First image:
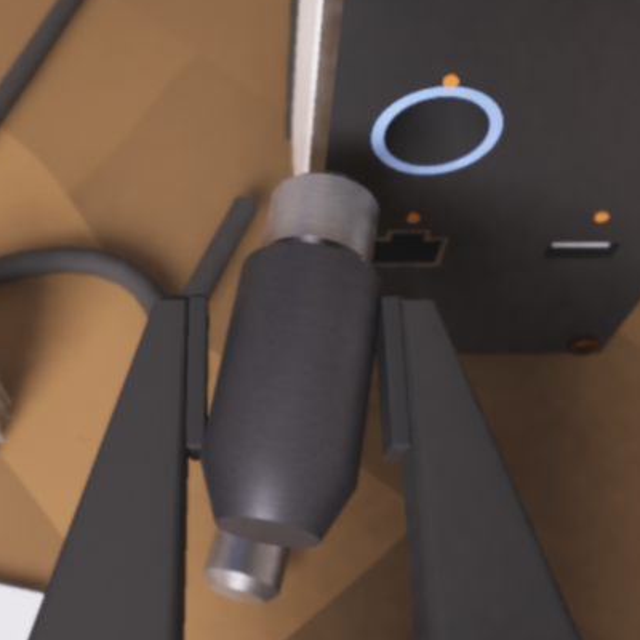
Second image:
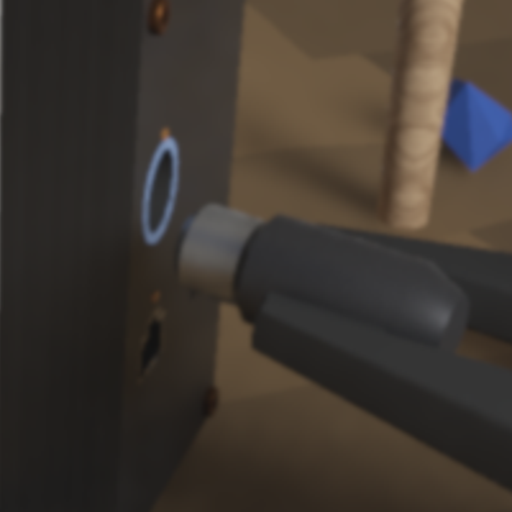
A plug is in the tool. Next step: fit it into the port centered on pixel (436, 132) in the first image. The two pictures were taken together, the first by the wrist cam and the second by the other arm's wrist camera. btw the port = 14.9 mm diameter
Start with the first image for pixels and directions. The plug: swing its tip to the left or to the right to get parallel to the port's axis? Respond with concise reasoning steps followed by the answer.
Tip at (327, 193)
30 mm back along its center line: (291, 394)
If it were straight, that would be at (339, 394)
The difference has a component of 48.3 px to the left
At about 8.3 px/mm, that's 48.3 / 8.3 = 5.8 mm
Its back end leans asin(5.8 / 30) = 11° that way, so its tip points to the right
=> left
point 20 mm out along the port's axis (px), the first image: (453, 250)
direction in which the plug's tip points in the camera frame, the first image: [0.19, -0.87, 0.45]
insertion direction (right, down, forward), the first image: [0.00, -0.86, 0.50]
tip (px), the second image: (188, 243)
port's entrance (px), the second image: (160, 191)
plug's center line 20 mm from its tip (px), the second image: (298, 280)
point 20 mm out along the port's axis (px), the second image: (273, 212)
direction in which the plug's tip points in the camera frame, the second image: [-0.88, -0.33, 0.35]
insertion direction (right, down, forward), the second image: [-0.95, -0.21, 0.22]
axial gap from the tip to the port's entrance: 10.1 mm
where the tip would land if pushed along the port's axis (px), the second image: (130, 231)
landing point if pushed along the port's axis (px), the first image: (323, 137)
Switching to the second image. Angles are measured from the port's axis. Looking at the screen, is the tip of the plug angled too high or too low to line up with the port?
Too high
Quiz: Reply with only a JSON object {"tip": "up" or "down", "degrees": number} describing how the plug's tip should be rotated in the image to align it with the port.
{"tip": "down", "degrees": 7}
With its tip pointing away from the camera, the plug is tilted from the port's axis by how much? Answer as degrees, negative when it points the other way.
9
